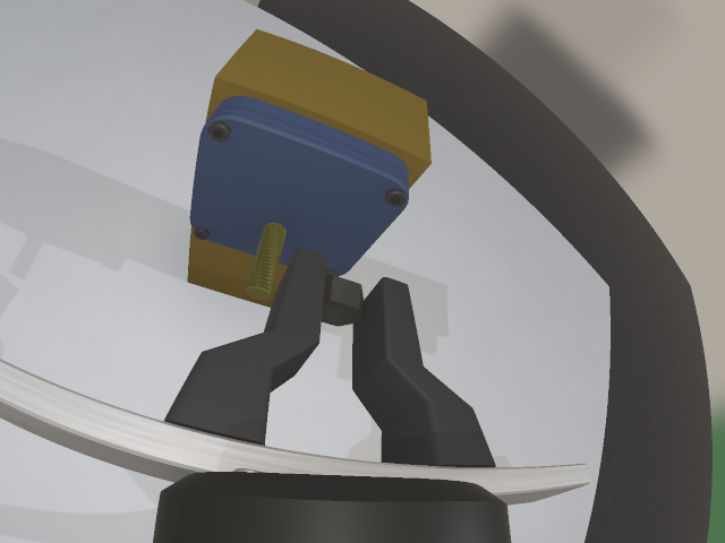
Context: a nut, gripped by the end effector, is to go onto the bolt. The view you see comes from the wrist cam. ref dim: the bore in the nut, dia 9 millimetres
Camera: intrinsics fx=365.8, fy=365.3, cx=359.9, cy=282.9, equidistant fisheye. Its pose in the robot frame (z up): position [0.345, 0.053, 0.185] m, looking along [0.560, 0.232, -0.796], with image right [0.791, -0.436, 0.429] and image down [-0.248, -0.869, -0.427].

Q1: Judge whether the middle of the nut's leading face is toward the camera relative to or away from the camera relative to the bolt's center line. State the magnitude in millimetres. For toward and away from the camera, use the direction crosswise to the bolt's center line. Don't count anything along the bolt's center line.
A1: Toward, 19.3 mm
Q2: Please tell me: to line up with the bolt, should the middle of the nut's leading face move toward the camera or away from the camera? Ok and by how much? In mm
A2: Away, 19.3 mm
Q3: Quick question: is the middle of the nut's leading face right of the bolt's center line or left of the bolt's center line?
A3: Right
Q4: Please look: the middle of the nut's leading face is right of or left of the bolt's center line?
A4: Right
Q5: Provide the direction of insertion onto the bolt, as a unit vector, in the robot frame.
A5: [0.57, 0.82, 0.00]
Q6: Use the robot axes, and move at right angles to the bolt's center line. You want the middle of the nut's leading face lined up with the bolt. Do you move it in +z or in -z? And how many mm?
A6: -z, 23.0 mm
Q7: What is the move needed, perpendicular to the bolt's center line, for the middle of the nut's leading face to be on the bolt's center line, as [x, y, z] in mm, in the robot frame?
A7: [-14.1, 9.8, -23.0]
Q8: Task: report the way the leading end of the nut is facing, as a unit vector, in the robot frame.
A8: [0.57, 0.82, 0.00]
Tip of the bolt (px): (258, 294)
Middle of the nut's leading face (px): (337, 290)
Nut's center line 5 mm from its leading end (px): (335, 307)
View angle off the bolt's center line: 64°
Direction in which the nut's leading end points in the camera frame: [0.09, -0.86, 0.51]
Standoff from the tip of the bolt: 3.9 mm
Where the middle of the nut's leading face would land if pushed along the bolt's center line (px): (339, 277)
